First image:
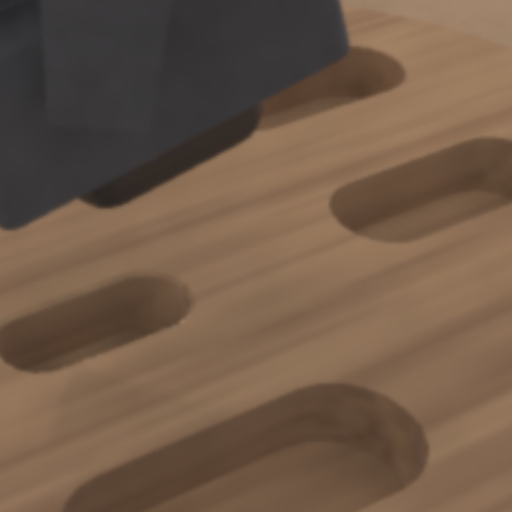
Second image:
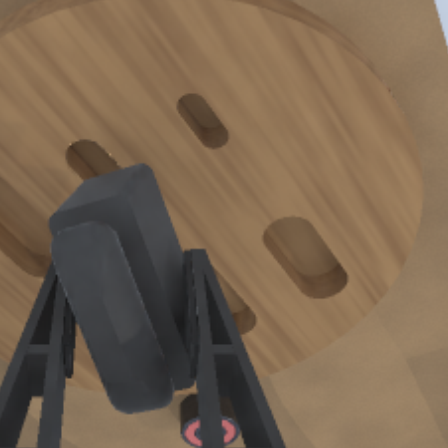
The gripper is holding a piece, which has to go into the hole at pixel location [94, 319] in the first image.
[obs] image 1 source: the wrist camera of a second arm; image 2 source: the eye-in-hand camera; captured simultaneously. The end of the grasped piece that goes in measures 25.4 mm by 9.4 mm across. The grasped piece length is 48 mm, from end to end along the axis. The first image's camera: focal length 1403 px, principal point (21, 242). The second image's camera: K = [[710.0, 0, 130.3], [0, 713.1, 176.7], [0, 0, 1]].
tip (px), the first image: (168, 151)
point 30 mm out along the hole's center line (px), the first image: (108, 111)
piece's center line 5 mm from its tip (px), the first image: (158, 124)
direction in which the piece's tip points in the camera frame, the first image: [0.33, 0.61, 0.72]
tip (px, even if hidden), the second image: (153, 242)
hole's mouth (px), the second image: (103, 177)
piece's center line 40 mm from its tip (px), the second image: (114, 319)
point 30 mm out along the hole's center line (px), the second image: (100, 257)
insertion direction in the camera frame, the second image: [0.00, -0.61, 0.79]
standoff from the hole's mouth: 16.7 mm
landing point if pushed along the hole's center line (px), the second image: (151, 200)
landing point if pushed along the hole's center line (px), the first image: (158, 258)
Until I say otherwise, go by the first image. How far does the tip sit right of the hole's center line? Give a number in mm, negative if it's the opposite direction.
7.3
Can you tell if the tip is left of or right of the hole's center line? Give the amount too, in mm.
right, 7.3 mm
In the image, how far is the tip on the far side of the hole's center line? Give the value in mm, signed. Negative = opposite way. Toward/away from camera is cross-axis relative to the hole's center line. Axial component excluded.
13.1
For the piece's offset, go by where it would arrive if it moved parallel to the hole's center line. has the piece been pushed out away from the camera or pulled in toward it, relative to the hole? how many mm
pushed out away from the camera, 13.1 mm
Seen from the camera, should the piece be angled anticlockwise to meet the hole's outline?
Yes
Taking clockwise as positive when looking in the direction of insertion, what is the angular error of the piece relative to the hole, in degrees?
12°
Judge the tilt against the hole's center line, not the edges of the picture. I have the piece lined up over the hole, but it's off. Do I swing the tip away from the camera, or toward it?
Toward the camera.
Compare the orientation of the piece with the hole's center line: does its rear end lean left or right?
left
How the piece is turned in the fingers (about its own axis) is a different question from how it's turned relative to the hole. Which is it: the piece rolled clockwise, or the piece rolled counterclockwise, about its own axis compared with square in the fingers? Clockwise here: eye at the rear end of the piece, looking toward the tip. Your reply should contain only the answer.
counterclockwise
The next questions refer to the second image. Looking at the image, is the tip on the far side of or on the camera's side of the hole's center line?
far side
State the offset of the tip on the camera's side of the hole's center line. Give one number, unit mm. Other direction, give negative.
-7.7
